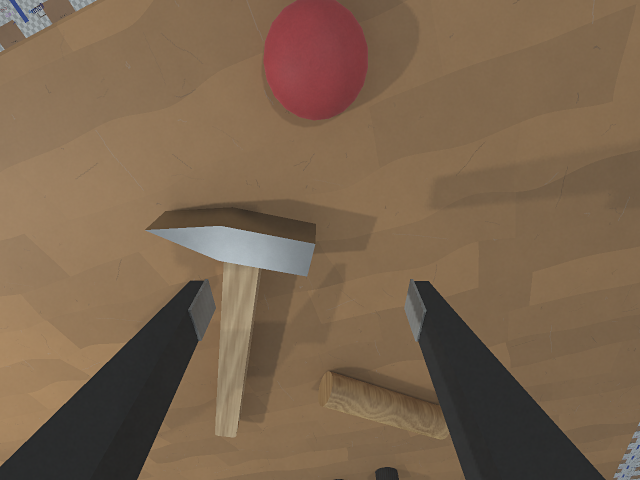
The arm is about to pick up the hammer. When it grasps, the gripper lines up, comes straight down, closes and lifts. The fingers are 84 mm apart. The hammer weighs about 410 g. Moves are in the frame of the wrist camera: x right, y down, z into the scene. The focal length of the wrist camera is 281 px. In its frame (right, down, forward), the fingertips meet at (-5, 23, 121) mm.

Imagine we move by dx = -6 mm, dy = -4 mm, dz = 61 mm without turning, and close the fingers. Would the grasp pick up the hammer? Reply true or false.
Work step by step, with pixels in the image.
Open fingertips: (239, 269) and (369, 270)
Their height above the table: 17 mm
Way in: a finger hits the hammer at (236, 260).
Answer: false

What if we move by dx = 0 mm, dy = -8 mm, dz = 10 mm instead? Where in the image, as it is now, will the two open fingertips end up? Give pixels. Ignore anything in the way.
(220, 272) and (399, 272)

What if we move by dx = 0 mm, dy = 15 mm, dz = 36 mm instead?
(236, 308) and (387, 309)

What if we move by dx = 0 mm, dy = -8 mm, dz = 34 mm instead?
(235, 267) and (387, 267)

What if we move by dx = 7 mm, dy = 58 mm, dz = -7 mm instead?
(222, 437) and (428, 439)
